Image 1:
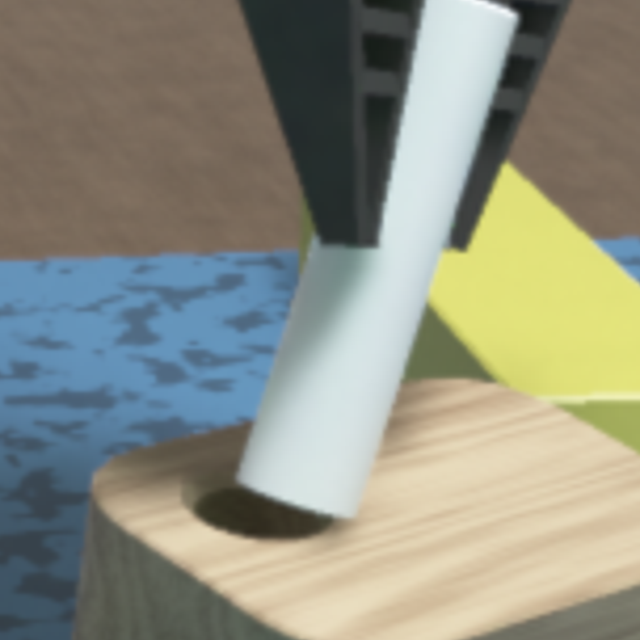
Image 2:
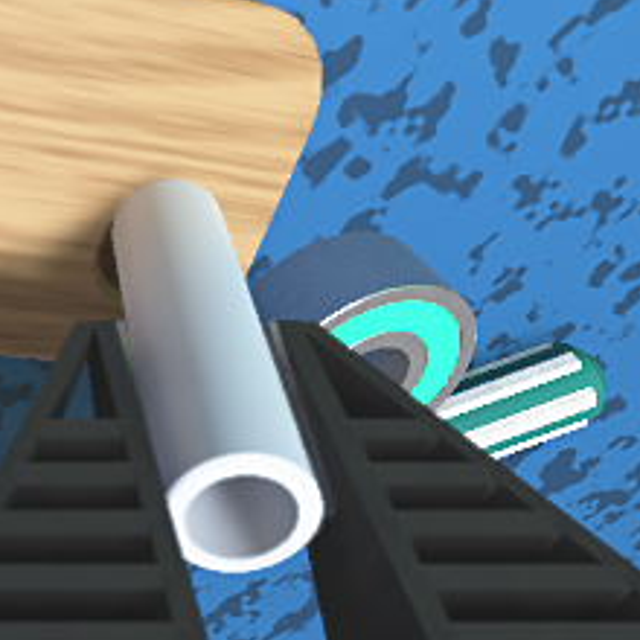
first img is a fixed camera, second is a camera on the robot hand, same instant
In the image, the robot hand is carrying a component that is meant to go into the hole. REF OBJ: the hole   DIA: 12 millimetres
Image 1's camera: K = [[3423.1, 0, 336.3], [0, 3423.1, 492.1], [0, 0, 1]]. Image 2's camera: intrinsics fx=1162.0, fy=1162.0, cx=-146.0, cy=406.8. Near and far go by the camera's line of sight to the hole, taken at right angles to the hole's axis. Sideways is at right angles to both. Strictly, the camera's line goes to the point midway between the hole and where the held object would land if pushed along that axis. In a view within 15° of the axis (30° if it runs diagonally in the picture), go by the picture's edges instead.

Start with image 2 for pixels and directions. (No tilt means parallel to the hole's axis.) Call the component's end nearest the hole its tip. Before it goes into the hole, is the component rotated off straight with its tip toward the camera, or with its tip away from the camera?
It's rotated with its tip away from the camera.

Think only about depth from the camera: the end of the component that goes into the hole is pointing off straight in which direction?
Away from the camera

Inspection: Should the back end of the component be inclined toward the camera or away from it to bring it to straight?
The back end should be inclined 16° away from the camera.

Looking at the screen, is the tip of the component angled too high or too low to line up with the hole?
Too high

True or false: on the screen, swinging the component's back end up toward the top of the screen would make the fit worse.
False

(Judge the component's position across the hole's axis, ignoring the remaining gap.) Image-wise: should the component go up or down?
Down

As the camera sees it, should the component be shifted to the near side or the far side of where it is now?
the far side

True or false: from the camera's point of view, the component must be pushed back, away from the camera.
True
